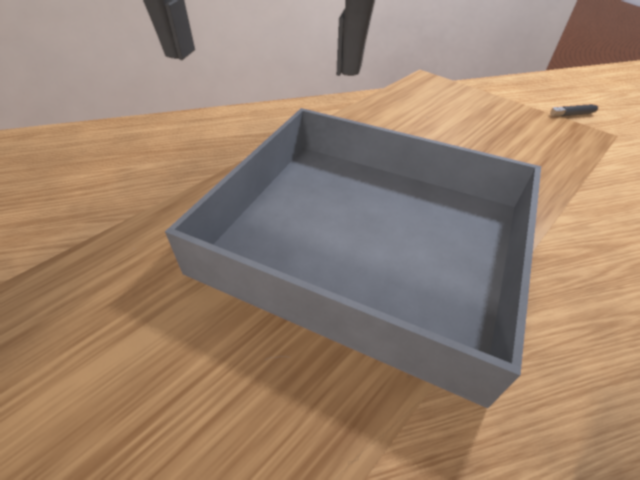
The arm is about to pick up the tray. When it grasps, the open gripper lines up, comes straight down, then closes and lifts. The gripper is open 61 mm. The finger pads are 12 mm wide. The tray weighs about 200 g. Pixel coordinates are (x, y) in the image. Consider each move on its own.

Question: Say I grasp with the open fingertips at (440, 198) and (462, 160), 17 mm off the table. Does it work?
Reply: Yes

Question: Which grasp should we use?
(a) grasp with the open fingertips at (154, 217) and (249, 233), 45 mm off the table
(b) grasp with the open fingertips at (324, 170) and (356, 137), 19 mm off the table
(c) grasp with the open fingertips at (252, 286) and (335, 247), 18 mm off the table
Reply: (b)
